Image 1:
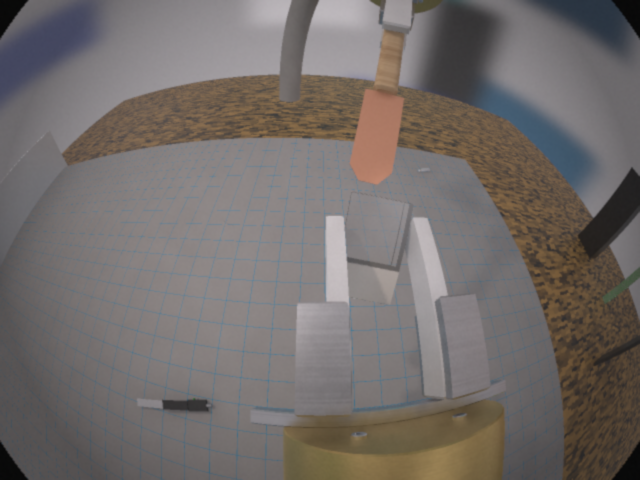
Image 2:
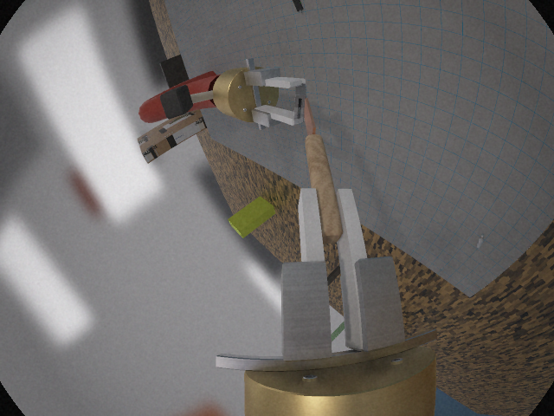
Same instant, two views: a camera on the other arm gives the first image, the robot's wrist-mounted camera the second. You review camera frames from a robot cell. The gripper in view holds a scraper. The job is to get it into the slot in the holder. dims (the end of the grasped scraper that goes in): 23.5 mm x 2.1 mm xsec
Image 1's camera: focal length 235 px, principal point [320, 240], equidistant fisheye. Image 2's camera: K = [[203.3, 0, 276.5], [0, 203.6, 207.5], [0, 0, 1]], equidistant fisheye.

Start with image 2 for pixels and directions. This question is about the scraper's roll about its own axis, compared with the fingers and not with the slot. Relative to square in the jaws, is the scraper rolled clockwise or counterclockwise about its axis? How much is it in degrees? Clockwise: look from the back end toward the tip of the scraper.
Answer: counterclockwise, 3°
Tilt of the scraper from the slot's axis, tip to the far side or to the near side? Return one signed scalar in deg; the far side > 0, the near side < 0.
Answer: -3
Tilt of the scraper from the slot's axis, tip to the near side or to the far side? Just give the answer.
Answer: near side
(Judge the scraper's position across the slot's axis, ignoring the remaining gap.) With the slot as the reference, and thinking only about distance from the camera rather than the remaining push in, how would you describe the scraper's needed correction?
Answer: Further from the camera
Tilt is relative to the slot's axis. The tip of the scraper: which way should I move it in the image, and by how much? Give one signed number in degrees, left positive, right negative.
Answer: -6°
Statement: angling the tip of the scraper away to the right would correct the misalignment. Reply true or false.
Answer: true
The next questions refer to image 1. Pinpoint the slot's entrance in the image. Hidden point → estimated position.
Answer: [382, 197]
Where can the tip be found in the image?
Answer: [367, 182]
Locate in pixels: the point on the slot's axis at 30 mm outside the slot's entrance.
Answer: [391, 142]
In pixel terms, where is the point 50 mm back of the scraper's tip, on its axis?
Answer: [382, 103]
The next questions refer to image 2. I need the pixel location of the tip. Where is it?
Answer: [305, 104]
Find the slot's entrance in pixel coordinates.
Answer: [299, 109]
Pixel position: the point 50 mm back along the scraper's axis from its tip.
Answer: [312, 134]
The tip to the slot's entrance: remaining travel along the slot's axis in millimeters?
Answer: 6.8 mm
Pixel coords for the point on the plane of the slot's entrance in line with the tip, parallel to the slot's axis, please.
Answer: [305, 102]
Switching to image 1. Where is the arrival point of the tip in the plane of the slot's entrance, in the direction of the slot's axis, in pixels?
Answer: [365, 194]
